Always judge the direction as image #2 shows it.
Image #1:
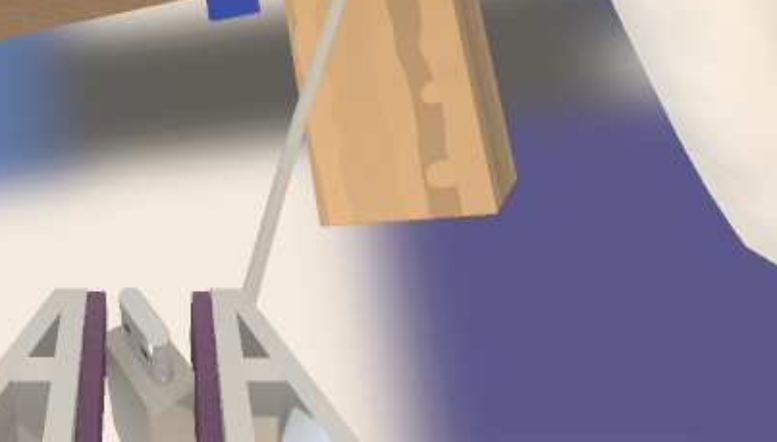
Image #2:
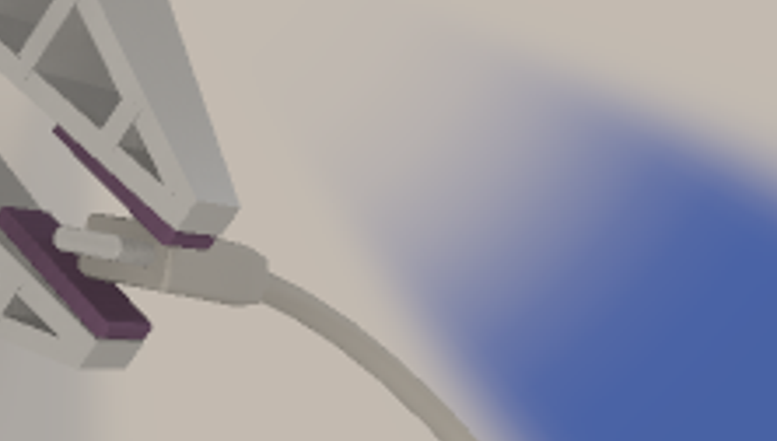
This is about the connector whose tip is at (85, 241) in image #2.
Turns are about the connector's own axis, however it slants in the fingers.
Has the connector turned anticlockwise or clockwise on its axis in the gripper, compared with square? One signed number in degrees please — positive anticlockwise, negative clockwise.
31.3
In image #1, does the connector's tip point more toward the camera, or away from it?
Toward
